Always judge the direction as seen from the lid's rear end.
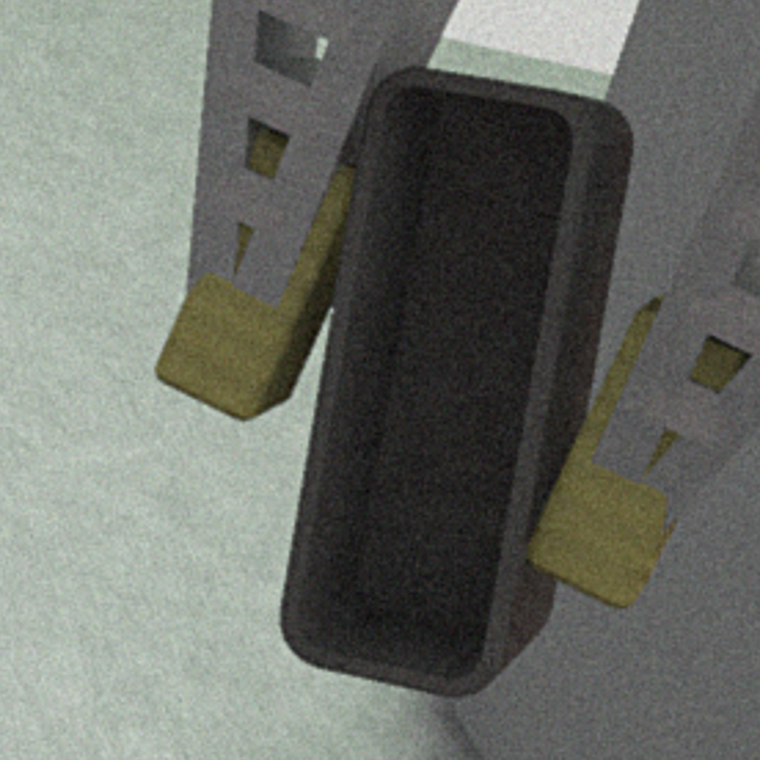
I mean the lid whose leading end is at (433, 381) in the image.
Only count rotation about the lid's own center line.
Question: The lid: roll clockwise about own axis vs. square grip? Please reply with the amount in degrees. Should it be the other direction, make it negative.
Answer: 15
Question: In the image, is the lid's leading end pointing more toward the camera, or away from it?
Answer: Toward
